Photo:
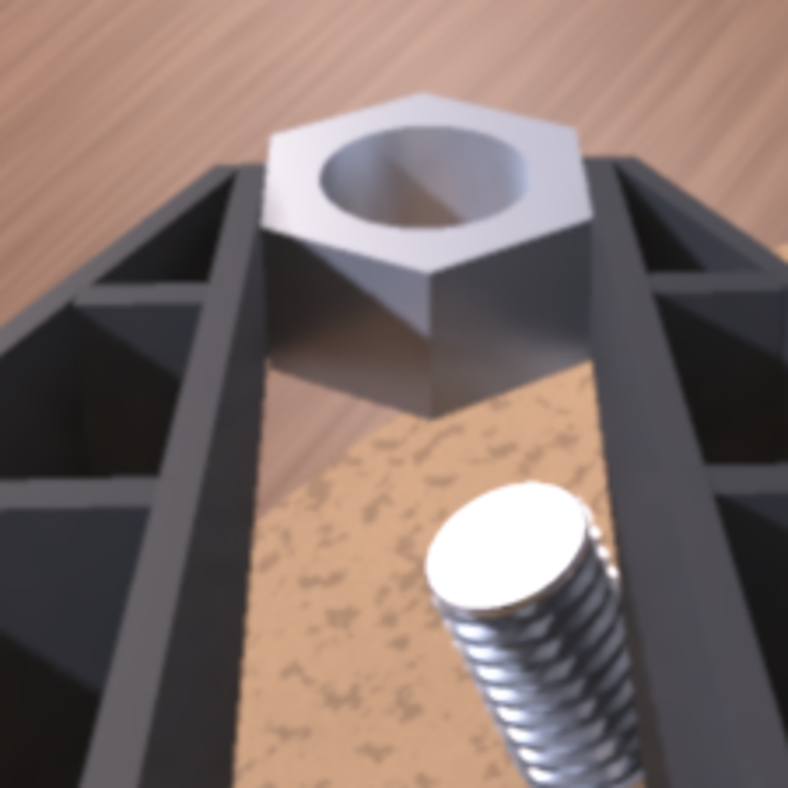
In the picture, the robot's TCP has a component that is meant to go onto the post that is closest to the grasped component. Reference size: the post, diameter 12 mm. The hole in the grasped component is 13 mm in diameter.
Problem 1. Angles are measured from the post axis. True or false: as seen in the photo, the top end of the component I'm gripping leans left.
False

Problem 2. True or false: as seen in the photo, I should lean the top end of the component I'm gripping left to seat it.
True

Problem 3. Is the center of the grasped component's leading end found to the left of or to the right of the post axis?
right

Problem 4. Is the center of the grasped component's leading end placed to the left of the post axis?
no

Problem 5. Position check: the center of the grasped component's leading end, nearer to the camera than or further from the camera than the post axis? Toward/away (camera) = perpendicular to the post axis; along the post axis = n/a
nearer
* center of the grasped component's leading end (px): (428, 318)
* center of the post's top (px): (505, 543)
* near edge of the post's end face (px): (529, 596)
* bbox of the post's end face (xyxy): [425, 482, 586, 609]
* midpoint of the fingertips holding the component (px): (426, 217)
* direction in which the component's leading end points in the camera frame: [0.02, 0.92, 0.38]
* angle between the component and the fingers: 90.0°
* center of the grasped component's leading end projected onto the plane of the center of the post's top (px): (530, 539)
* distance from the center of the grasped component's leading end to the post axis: 2 mm
